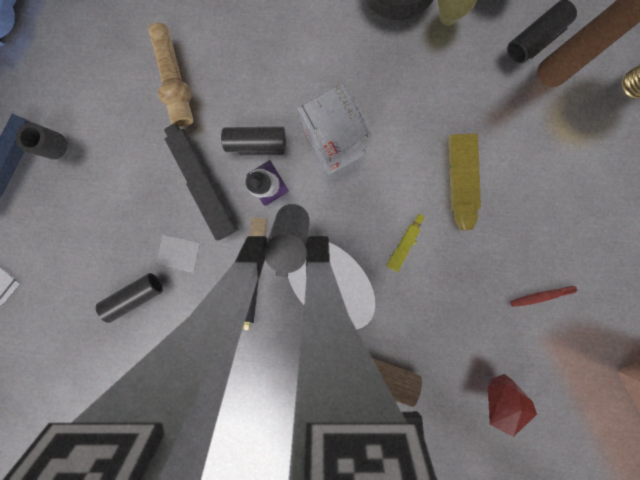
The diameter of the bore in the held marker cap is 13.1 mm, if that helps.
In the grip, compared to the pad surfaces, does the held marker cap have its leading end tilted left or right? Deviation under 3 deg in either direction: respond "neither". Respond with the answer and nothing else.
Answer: neither

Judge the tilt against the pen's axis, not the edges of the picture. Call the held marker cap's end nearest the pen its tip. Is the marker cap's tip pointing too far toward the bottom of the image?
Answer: No

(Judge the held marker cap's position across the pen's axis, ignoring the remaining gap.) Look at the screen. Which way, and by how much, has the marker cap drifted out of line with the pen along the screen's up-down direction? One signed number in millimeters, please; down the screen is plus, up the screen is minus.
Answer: +18 mm

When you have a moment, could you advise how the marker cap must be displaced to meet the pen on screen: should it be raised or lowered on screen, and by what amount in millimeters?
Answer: Raised, 18 mm
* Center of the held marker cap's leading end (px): x=292, y=220
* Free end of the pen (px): x=253, y=182
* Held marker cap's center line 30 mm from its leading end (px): x=287, y=244
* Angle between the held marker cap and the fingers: 0 deg

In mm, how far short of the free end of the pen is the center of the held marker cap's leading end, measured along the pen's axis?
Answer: Unclear from nearly end-on: roughly 0 to 17 mm. A side view would settle it.
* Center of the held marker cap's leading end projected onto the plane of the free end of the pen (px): x=293, y=219
